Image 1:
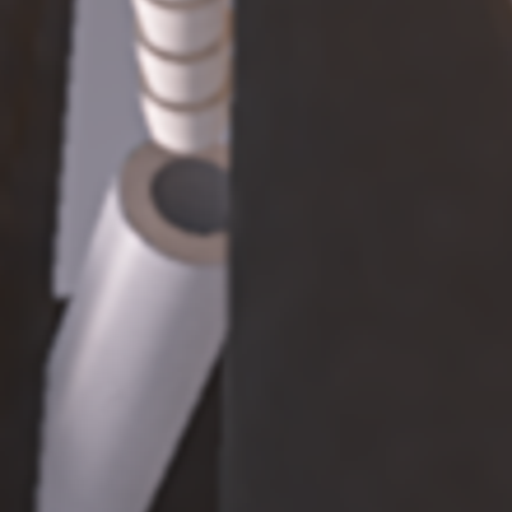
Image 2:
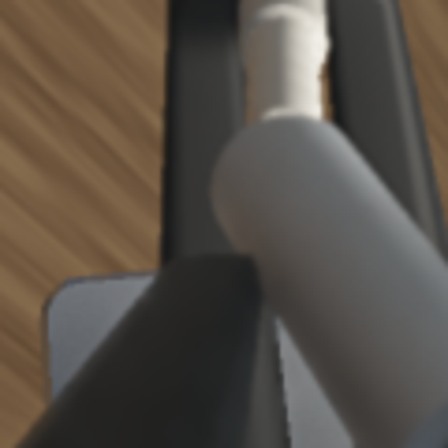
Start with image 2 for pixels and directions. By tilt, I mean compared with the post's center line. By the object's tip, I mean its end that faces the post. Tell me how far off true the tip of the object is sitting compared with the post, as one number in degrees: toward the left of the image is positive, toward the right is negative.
15°

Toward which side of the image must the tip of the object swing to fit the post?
Right
